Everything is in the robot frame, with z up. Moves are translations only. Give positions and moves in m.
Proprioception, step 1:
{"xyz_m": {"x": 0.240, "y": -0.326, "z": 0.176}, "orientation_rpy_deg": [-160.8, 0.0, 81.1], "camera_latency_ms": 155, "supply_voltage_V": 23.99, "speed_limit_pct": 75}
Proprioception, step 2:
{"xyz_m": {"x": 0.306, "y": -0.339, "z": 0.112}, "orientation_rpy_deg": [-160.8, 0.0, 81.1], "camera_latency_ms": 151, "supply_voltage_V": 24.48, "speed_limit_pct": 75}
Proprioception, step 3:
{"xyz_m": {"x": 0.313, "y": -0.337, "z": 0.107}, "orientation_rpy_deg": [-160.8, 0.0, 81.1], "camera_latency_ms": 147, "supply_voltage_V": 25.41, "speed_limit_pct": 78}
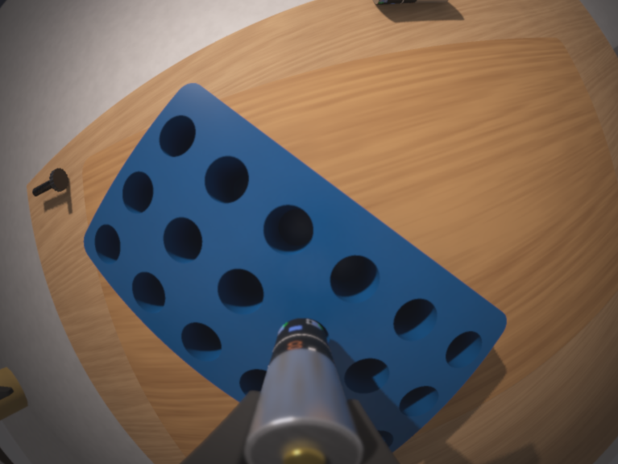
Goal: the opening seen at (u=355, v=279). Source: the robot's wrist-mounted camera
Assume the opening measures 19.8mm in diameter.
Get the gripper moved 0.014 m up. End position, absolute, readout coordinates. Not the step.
{"x": 0.313, "y": -0.337, "z": 0.121}
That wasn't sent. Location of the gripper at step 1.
{"x": 0.240, "y": -0.326, "z": 0.176}
